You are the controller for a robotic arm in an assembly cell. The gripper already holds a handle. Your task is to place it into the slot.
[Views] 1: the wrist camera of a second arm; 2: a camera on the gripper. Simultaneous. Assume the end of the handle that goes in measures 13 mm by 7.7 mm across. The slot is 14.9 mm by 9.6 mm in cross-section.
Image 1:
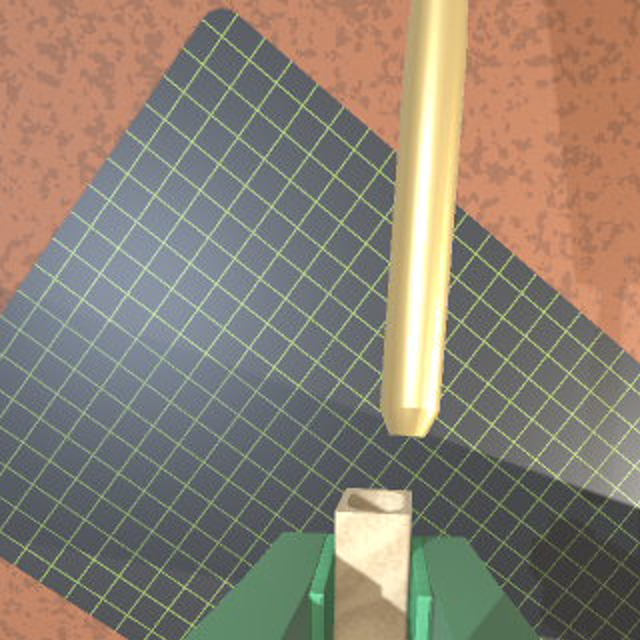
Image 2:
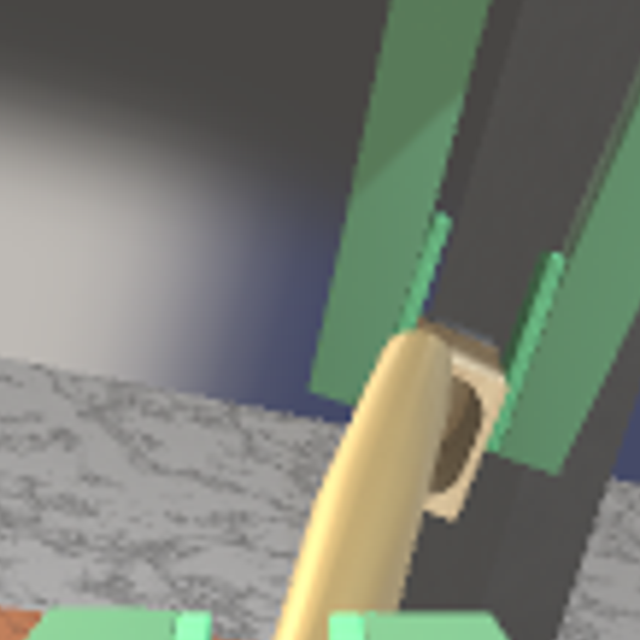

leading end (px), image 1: [406, 435]
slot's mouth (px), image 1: [376, 500]
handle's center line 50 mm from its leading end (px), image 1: [431, 97]
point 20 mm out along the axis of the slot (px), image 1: [380, 381]
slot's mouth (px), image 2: [433, 435]
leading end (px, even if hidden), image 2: [417, 379]
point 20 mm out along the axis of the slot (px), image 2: [433, 467]
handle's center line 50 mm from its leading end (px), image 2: [363, 534]
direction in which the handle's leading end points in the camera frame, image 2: [0.13, -0.29, 0.95]
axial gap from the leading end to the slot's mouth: 0.012 m
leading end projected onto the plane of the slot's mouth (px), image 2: [418, 365]
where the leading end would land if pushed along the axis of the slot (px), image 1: [403, 512]
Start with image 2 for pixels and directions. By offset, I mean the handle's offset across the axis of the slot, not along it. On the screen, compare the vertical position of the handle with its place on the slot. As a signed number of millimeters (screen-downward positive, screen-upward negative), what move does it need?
+8 mm
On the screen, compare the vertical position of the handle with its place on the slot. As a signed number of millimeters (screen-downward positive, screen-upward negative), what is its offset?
-8 mm
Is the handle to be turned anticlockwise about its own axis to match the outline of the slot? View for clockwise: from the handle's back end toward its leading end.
no
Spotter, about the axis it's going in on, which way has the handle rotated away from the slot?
Counterclockwise
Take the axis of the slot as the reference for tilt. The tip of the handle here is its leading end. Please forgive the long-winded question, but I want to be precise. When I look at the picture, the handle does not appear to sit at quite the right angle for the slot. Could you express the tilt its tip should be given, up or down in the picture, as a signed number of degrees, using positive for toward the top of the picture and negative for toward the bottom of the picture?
-7°
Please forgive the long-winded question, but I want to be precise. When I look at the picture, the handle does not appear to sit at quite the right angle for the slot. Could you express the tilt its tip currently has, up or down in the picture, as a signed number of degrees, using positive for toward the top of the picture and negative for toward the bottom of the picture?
+7°
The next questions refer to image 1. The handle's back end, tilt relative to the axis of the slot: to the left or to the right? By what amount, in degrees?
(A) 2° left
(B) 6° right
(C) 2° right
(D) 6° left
C
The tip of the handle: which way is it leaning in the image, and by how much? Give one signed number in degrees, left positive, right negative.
2°
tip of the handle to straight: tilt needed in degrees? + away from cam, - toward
+8°
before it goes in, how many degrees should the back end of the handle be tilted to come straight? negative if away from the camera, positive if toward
+8°
